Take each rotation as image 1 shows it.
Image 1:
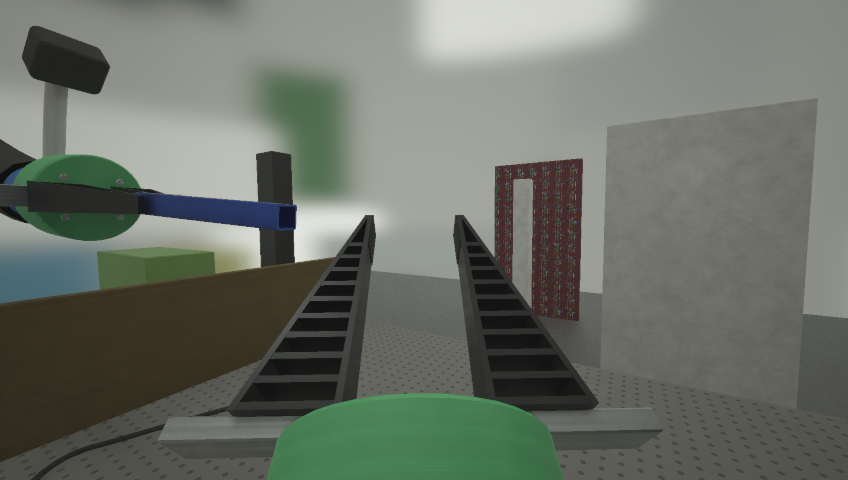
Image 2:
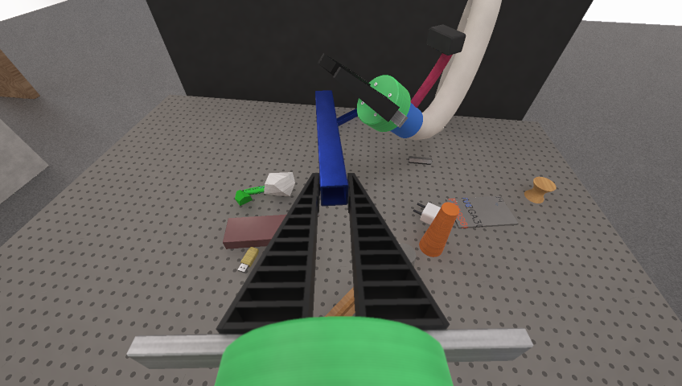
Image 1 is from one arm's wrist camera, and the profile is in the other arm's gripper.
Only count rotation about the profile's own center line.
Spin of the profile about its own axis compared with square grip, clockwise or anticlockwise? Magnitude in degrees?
0 degrees

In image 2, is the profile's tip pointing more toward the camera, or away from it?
away
